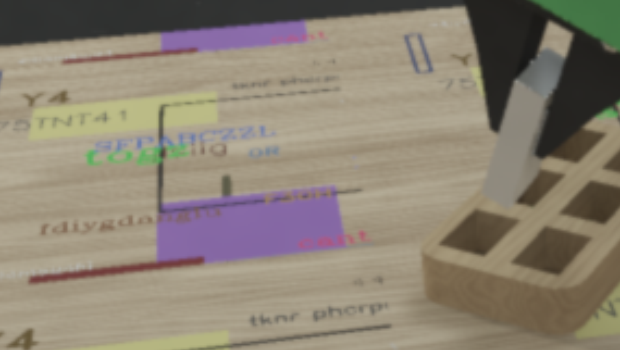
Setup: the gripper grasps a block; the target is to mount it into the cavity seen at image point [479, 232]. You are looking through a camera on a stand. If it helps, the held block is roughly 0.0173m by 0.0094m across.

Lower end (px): (509, 184)
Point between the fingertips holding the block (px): (526, 134)
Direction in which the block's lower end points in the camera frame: [-0.25, 0.55, 0.80]
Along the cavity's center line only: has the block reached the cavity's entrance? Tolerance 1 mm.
No
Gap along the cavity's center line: 26 mm
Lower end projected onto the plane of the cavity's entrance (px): (511, 261)
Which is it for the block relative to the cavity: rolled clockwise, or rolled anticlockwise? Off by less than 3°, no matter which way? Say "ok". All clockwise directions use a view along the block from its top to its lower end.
ok
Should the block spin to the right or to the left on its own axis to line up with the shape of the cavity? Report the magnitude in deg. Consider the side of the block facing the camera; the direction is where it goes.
0°
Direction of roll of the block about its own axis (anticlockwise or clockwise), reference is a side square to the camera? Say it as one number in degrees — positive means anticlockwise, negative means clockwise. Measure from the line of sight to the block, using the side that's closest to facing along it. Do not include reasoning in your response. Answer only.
-16
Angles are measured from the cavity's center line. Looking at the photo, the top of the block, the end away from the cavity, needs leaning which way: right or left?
left
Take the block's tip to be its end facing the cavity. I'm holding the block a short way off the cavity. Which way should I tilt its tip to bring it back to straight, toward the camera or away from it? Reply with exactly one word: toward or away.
toward
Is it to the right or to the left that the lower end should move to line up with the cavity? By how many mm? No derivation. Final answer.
9 mm left
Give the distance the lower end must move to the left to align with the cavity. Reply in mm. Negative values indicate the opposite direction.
9
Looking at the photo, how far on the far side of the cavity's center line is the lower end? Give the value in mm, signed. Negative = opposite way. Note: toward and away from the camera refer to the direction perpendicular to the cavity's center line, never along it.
-18
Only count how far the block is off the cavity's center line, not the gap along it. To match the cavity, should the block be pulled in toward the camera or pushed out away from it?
Pushed out
